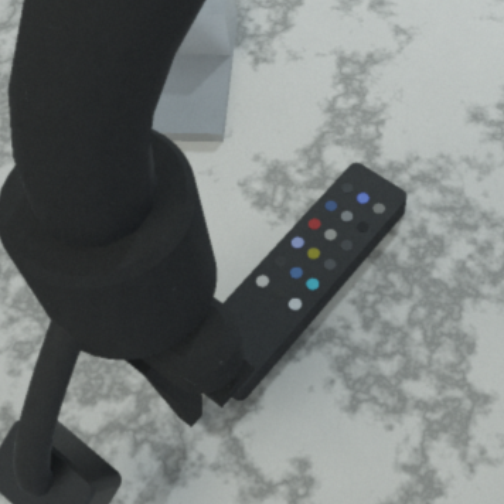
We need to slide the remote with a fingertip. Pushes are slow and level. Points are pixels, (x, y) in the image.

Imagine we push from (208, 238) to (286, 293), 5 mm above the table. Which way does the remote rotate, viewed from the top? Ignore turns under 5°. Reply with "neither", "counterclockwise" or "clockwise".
counterclockwise
